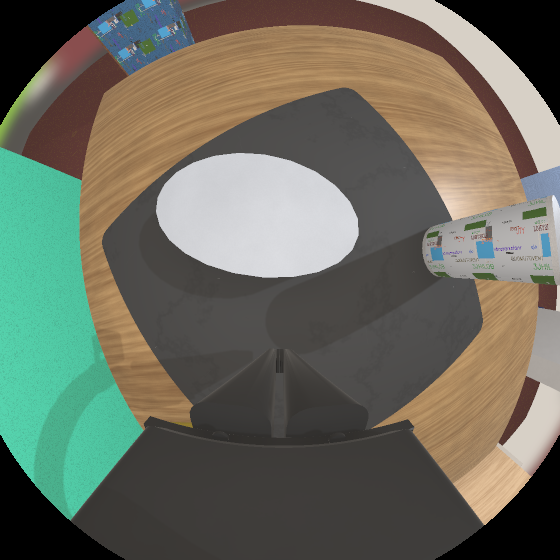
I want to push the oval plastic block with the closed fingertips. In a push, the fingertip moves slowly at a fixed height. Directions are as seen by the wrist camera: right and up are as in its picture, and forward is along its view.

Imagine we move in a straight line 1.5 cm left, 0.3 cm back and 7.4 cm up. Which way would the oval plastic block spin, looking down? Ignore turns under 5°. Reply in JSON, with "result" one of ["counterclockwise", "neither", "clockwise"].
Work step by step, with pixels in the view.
The push goes from (279, 354) to (257, 248).
In the view, it goes mostly up.
The center of mass is at (253, 217).
The push's line passes through the center of mass.
Pushing up, through the center of mass, slides it with almost no turn.
Answer: {"result": "neither"}

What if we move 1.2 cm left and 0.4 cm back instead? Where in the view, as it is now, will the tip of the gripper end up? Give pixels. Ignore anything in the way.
(262, 356)

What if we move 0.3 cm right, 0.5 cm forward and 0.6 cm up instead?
(283, 344)
